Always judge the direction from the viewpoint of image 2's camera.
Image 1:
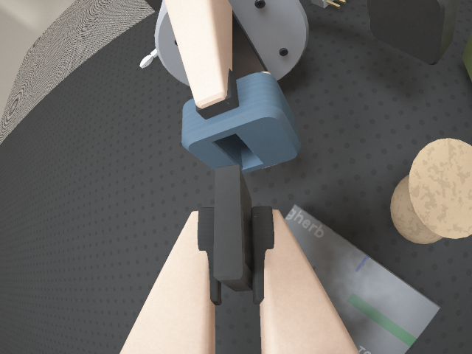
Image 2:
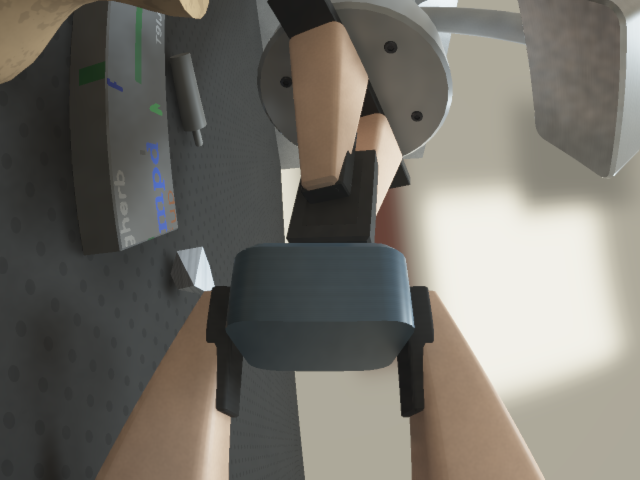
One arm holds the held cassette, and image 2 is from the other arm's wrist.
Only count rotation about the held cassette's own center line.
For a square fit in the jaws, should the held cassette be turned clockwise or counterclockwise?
counterclockwise

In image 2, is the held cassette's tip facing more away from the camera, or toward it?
toward
